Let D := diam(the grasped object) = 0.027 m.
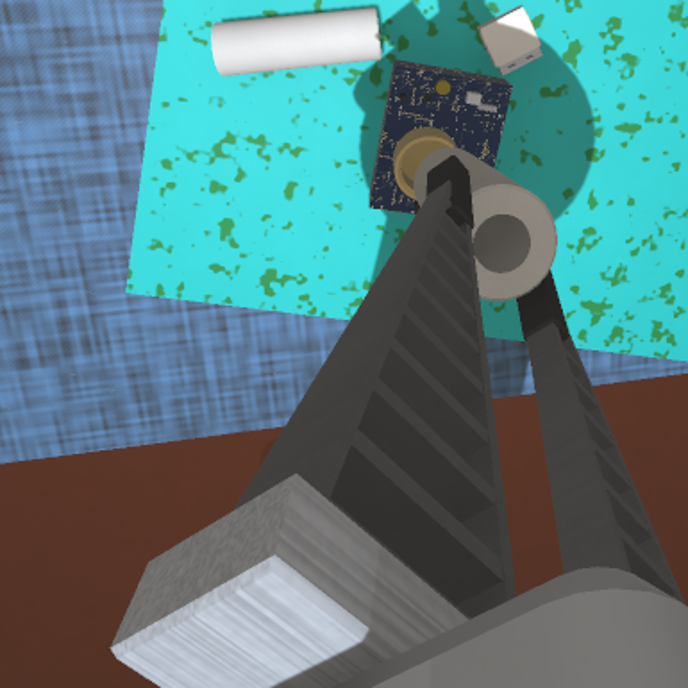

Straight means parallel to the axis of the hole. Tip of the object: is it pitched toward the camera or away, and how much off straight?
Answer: Away, 12.0°
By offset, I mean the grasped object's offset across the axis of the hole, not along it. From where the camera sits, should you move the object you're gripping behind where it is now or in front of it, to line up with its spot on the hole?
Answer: Behind
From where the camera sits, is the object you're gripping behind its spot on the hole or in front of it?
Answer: In front
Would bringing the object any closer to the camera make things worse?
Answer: Yes
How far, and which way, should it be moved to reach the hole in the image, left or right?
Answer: 6.7 mm left
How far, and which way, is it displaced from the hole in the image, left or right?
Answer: 6.7 mm right
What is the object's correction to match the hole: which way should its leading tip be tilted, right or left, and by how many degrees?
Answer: Right, 4.3 degrees
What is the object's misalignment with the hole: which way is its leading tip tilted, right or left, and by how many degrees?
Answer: Left, 4.3 degrees
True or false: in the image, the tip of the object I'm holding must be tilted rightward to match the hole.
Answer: True
